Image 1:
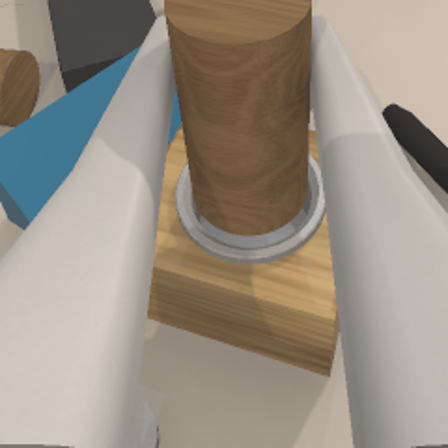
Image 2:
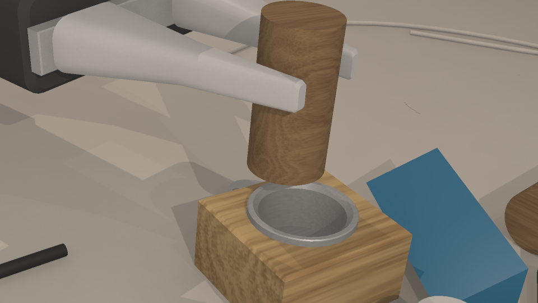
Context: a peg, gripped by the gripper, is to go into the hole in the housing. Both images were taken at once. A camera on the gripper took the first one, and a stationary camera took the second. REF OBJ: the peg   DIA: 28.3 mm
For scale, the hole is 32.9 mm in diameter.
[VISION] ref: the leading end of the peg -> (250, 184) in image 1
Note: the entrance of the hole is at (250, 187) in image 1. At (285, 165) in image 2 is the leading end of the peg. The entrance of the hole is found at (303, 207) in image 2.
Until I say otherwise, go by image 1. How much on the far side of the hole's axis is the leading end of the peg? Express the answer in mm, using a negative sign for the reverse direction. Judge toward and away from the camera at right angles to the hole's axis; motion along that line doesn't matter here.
-9.5
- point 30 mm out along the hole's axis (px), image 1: (245, 110)
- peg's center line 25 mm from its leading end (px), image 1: (245, 113)
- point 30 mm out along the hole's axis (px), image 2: (313, 135)
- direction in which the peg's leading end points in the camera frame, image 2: [-0.10, 0.87, 0.48]
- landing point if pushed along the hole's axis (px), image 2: (281, 197)
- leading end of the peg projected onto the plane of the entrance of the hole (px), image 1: (252, 218)
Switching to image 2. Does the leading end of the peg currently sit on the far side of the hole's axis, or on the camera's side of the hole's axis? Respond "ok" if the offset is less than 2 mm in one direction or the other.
far side
